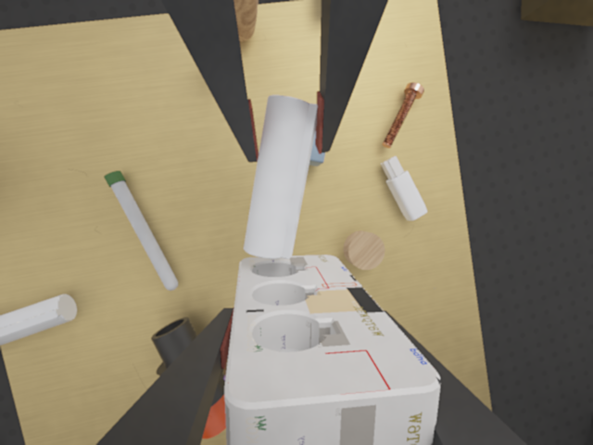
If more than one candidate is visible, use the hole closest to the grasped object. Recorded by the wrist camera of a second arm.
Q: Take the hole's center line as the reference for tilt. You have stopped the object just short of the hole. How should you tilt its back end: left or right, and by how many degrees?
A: Left, 10°

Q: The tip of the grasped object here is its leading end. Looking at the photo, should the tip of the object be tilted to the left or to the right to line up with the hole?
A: To the right.

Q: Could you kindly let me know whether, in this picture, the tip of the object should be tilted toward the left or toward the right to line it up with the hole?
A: The tip should be tilted toward the right.

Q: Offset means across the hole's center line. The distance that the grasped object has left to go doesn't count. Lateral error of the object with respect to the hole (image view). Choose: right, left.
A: Left

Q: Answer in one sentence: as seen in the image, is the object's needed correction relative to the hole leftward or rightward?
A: Its needed correction is rightward.
